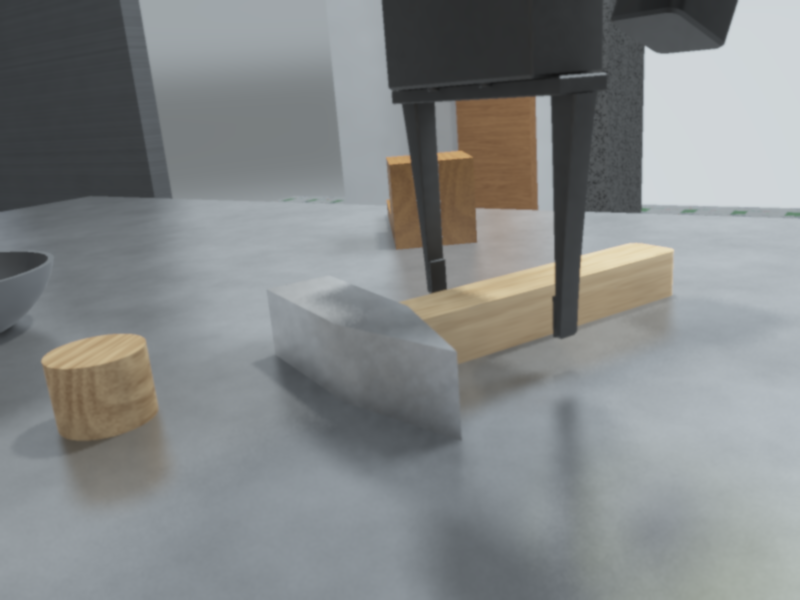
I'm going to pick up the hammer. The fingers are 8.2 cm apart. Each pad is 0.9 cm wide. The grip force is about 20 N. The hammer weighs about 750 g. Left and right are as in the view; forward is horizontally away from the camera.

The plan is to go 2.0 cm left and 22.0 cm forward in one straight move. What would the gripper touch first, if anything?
The hammer
